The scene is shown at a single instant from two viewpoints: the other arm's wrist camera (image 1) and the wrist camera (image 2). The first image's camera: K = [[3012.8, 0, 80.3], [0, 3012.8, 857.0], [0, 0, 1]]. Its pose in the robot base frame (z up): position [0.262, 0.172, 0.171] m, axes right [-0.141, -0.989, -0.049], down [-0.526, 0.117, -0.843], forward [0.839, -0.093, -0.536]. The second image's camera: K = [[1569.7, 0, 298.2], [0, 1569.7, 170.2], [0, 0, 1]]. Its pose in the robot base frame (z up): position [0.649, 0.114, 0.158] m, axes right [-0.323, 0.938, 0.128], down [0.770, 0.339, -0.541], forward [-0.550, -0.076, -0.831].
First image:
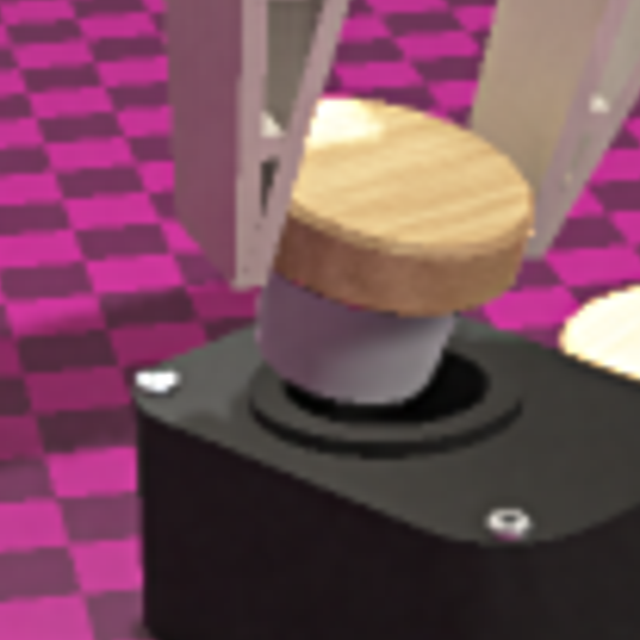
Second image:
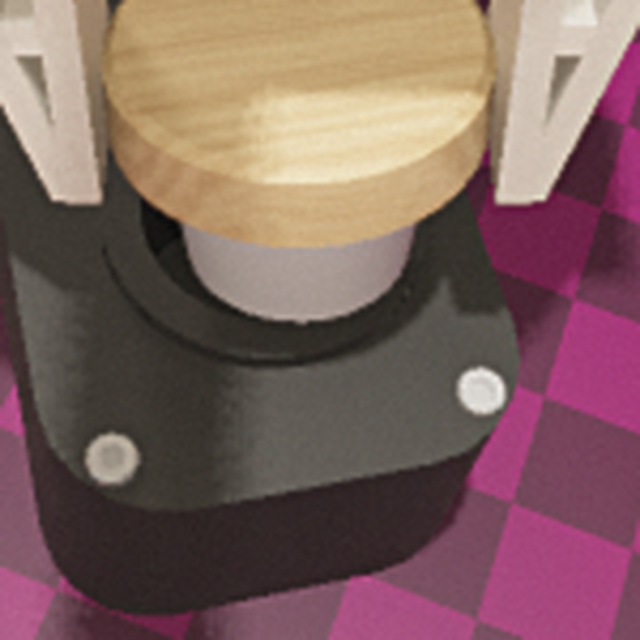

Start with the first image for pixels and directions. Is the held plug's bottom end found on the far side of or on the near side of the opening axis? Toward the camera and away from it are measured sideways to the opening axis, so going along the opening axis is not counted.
far side

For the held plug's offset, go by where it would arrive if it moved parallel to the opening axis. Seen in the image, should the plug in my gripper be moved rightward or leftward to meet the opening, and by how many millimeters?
Rightward, 4.8 mm

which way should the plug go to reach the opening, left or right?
right

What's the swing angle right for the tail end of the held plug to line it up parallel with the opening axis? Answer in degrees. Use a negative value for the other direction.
-13

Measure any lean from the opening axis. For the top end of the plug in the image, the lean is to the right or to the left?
right

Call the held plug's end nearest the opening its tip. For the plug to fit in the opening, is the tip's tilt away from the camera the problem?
Yes

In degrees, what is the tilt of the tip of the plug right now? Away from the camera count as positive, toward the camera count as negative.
+8°
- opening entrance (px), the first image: [386, 383]
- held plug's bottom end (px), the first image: [343, 352]
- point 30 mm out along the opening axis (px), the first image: [387, 125]
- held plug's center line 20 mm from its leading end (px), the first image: [384, 197]
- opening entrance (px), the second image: [264, 210]
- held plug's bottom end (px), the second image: [298, 237]
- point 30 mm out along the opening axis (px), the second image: [306, 12]
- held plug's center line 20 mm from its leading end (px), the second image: [298, 69]
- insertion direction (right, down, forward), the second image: [-0.13, 0.54, 0.83]
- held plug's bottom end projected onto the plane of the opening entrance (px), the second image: [294, 253]
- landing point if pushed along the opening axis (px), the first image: [343, 376]
